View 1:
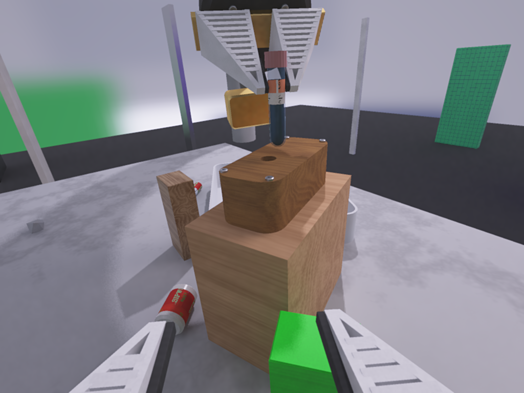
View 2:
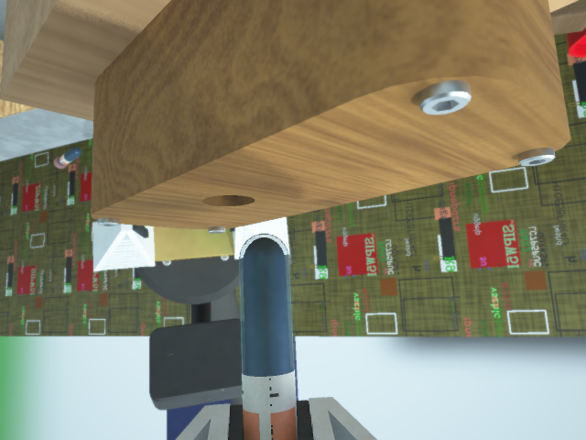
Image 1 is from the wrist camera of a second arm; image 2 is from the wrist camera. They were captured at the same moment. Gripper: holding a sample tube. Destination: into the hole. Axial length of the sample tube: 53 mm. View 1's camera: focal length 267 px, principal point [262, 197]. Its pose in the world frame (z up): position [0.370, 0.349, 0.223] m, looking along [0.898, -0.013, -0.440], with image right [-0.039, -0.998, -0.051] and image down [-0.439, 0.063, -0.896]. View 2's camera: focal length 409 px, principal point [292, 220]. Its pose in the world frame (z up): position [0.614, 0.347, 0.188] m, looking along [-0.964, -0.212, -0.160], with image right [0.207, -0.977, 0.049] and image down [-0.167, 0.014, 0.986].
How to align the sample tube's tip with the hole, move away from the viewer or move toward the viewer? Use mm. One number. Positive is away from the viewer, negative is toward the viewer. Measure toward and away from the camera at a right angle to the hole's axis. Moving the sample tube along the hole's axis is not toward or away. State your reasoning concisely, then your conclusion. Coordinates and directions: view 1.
View 1: leading end at [277, 146], hole at [268, 158]
View 2: leading end at [263, 233], hole at [228, 201]
Let g be the gap along the axis, d the offset away from view 1's camera, and s the offset to the right in view 1
s ≈ 6.4 mm
In view 1 it looks 7.2 mm out along the axis: 0.95 g + 0.31 d - 0.01 s = 7.2
In view 2 it looks 6.6 mm out along the axis: 0.98 g - 0.21 d + 0.03 s = 6.6
Solving: g = 7.0 mm, d = 2.0 mm
Answer: -2.0

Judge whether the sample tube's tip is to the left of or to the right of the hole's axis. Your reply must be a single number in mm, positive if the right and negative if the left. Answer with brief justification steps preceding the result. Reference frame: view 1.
Leading end at [277, 146], hole at [268, 158]
Gap along the axis ≈ 7.0 mm
Pushed straight in, it lands at [278, 157]
Its miss has a component of 10.0 px to the right
Scale that way ≈ 1.56 px/mm
Offset = 10.0 / 1.56 = 6.4 mm
Answer: 6.4
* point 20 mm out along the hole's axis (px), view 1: [266, 126]
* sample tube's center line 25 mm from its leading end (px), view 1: [276, 104]
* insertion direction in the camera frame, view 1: [0.05, 0.90, 0.44]
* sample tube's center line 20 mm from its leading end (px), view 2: [267, 338]
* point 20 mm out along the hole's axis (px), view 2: [231, 302]
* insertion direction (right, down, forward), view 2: [-0.05, -0.99, 0.16]
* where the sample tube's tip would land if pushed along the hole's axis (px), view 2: [261, 199]
